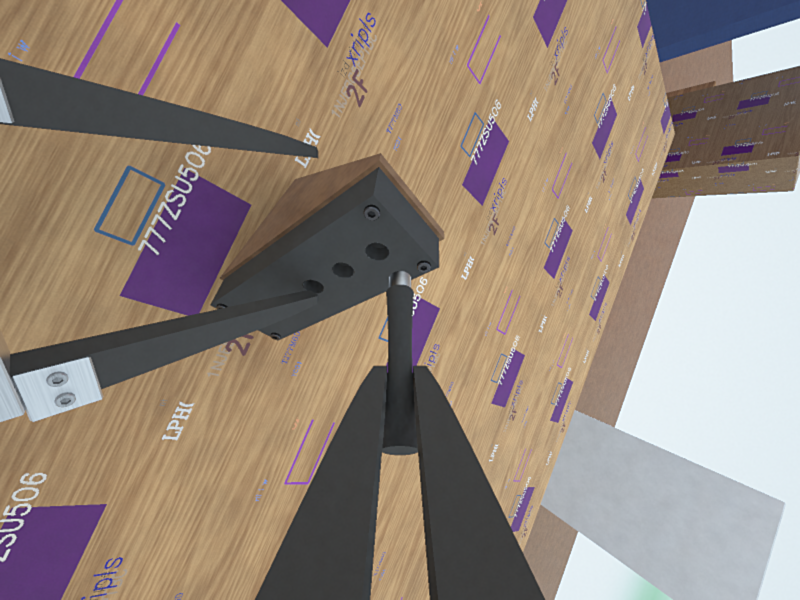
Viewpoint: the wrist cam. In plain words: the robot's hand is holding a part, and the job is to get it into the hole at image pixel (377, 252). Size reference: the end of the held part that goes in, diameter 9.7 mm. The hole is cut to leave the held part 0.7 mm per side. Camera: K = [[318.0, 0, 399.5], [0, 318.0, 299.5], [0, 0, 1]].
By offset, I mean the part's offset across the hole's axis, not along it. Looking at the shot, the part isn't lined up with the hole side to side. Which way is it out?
Right
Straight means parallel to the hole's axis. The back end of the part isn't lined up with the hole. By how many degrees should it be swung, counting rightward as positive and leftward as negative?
-3°
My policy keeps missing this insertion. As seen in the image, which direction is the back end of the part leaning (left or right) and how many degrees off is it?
Right, 3 degrees
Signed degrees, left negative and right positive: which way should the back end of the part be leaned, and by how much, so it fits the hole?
-3°
